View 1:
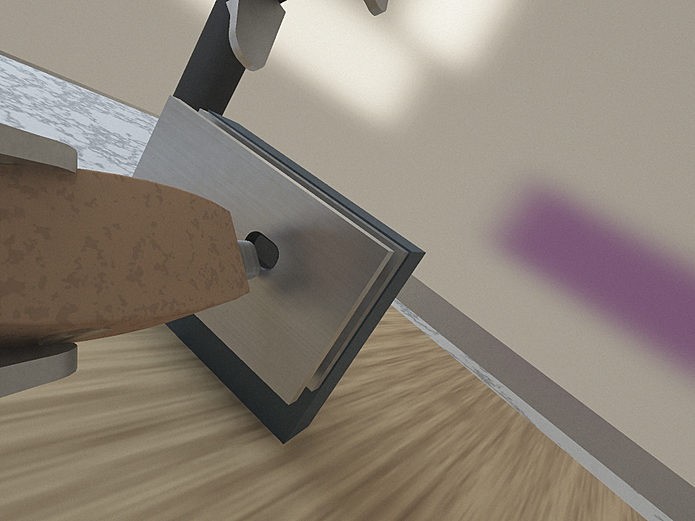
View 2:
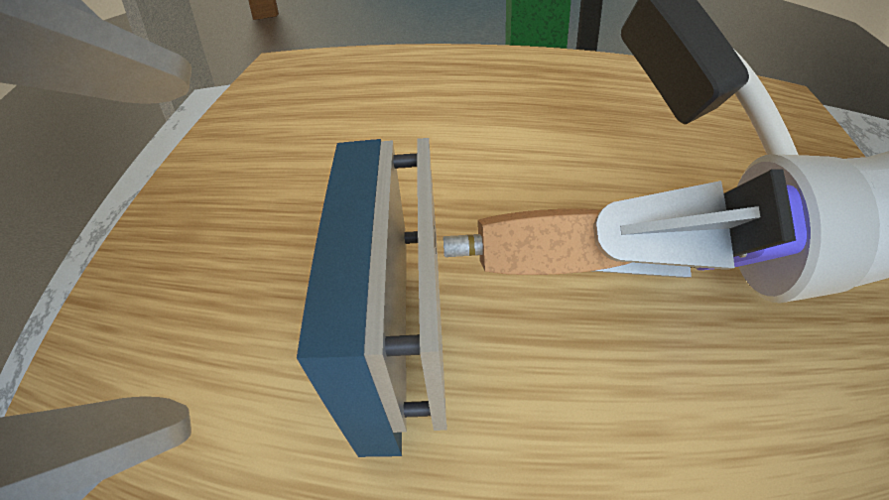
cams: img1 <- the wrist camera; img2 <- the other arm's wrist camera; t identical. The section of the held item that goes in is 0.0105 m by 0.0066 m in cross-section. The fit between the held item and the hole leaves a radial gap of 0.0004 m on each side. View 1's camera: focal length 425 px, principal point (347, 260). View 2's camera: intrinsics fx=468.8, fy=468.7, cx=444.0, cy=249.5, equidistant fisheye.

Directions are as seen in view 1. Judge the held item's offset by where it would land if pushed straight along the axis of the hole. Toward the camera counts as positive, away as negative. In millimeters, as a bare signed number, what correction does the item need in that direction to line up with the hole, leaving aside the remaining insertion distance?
1.9
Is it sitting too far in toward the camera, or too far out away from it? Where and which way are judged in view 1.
Too far out away from it
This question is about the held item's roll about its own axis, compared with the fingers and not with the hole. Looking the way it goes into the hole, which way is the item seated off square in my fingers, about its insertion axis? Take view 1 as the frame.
Counterclockwise
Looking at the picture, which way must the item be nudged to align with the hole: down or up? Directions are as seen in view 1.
Up
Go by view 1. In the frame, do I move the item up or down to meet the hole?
up
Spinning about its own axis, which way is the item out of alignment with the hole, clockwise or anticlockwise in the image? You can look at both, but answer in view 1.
It's out clockwise.
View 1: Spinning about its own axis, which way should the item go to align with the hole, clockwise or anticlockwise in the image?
It should go anticlockwise.
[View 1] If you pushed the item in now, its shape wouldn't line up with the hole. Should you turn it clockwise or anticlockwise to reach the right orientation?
Turn it anticlockwise.
